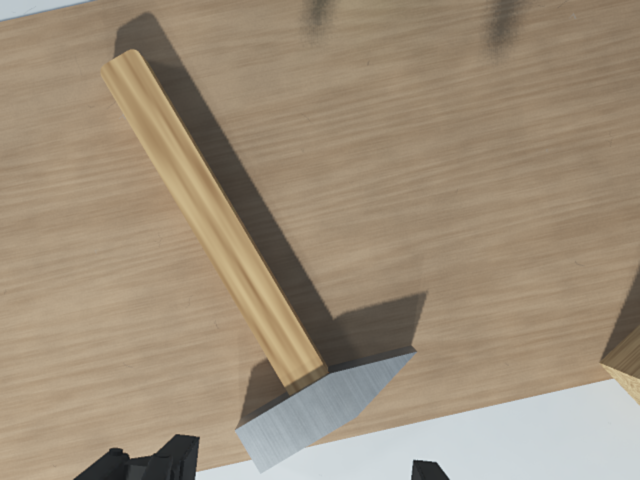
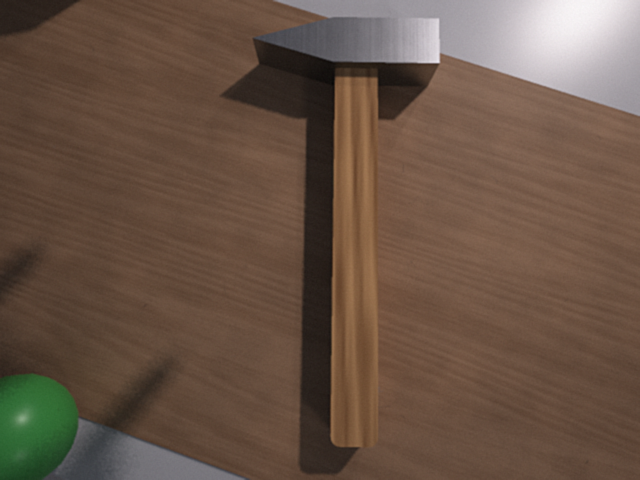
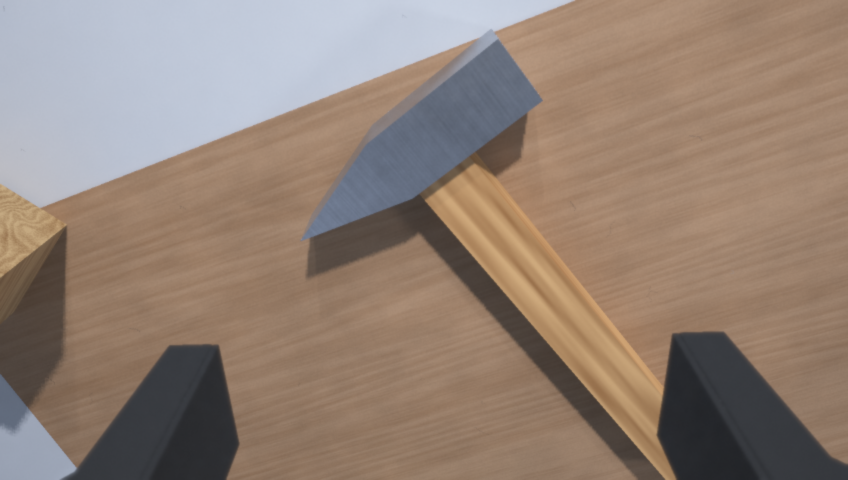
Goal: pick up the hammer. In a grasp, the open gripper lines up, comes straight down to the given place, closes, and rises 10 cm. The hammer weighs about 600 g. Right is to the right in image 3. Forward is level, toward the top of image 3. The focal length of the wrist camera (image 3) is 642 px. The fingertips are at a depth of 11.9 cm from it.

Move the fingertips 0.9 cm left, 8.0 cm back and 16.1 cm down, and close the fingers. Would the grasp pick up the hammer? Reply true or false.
false

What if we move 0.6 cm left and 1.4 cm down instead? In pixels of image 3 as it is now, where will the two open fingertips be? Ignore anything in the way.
(219, 352) and (611, 342)

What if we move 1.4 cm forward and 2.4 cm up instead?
(171, 425) and (734, 413)

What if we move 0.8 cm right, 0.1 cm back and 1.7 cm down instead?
(290, 348) and (674, 338)

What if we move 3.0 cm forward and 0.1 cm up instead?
(204, 253) and (695, 239)
